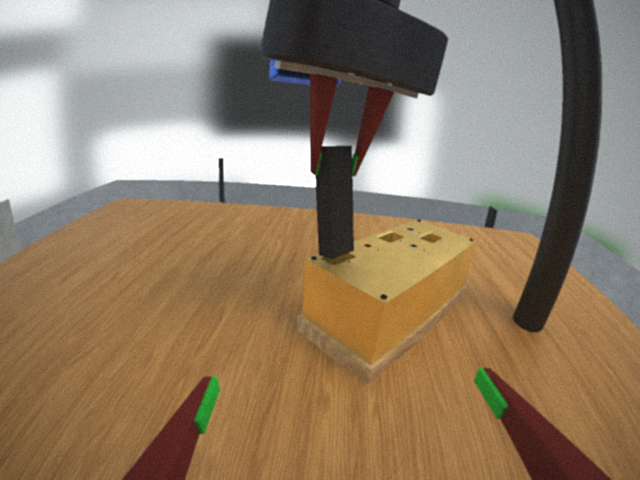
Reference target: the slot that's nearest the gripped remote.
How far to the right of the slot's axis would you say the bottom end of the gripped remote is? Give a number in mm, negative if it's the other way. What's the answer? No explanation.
-2.3
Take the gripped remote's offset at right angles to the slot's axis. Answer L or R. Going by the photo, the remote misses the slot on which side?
L
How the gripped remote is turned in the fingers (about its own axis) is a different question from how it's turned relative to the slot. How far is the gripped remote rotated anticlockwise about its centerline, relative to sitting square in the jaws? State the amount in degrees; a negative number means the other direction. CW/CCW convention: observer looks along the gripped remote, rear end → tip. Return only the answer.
16
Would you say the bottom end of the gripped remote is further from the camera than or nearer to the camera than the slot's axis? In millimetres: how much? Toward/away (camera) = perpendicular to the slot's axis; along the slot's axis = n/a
nearer, 5.8 mm
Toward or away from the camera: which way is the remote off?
Toward the camera
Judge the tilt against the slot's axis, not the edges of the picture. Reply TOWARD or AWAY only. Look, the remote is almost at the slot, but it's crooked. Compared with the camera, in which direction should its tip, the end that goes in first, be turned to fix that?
AWAY
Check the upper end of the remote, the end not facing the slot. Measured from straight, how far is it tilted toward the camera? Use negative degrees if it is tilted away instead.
-5°
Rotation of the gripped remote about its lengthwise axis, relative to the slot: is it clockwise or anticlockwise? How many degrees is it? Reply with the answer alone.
anticlockwise, 1°
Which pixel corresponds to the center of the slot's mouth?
(338, 256)
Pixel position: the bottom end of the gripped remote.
(336, 252)
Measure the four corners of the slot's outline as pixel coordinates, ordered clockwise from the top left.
(319, 257), (343, 249), (357, 255), (334, 265)
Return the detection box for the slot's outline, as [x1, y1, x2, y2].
[319, 249, 357, 265]
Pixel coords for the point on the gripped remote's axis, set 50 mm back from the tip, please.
(334, 197)
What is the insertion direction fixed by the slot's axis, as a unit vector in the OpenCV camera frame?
[-0.06, 0.92, 0.40]
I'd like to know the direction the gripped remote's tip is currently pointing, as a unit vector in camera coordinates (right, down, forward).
[0.04, 0.95, 0.30]
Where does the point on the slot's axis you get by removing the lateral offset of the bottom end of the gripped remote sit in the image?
(339, 250)
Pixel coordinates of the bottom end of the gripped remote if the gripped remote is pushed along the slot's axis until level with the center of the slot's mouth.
(335, 259)
